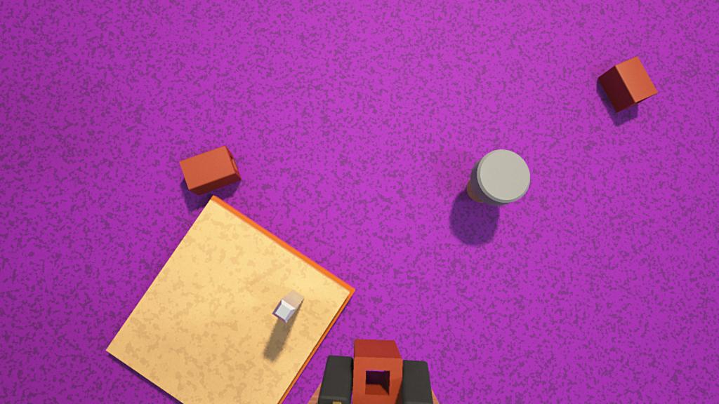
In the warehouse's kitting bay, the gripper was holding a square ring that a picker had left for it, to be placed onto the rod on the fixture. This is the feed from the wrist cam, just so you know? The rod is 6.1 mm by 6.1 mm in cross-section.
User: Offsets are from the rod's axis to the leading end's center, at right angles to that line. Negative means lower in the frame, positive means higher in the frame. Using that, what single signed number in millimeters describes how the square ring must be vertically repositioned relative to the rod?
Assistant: +14.4 mm
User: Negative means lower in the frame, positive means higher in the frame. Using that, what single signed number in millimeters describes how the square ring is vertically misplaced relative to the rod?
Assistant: -14.4 mm
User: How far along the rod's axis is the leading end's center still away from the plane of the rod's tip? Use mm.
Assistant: Can't tell exactly when looking along the axis: about 0 to 14 mm. A look from the side would help.
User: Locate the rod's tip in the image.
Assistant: x=283, y=311
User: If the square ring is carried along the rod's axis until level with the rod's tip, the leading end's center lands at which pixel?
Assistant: x=373, y=353
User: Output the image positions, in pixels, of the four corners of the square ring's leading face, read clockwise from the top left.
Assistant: x=354, y=338, x=395, y=340, x=394, y=382, x=352, y=381
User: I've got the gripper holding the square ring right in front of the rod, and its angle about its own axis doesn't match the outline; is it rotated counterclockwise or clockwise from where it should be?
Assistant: It's rotated 31.0° counterclockwise from where it should be.
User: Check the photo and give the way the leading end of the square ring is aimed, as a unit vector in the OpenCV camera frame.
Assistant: [-0.01, 0.08, 1.00]
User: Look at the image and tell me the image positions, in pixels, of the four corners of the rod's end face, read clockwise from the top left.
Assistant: x=281, y=303, x=291, y=310, x=284, y=319, x=275, y=313
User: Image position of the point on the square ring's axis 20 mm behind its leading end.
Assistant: x=377, y=381
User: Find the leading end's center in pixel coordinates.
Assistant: x=374, y=360
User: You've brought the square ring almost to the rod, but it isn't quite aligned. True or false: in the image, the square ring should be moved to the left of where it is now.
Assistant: True
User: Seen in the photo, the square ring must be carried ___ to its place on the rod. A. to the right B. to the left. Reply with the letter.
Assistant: B
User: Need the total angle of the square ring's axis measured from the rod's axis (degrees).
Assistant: 0.0°
